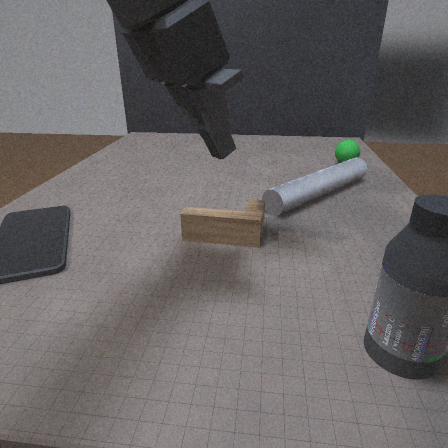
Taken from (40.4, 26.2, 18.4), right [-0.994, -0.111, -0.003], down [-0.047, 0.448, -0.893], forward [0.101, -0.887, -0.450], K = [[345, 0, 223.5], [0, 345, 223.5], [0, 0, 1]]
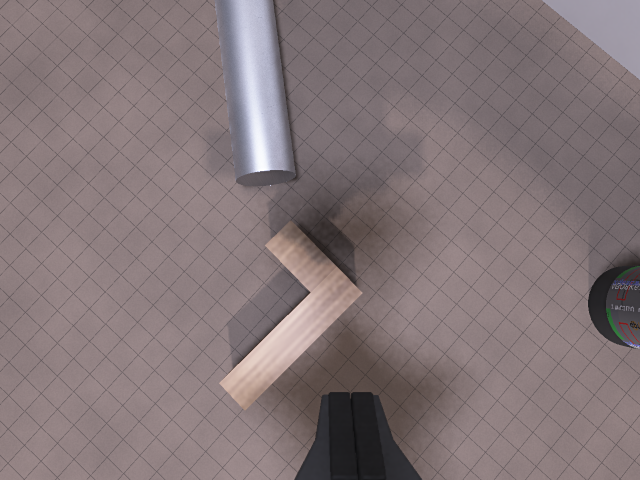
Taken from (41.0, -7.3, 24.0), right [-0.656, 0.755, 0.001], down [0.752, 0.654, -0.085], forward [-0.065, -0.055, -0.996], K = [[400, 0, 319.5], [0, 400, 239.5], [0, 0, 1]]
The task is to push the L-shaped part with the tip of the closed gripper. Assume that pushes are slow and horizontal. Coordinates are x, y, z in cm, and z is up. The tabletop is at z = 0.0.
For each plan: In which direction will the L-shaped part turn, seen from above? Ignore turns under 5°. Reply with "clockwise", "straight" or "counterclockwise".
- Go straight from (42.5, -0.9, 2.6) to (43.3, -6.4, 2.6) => straight
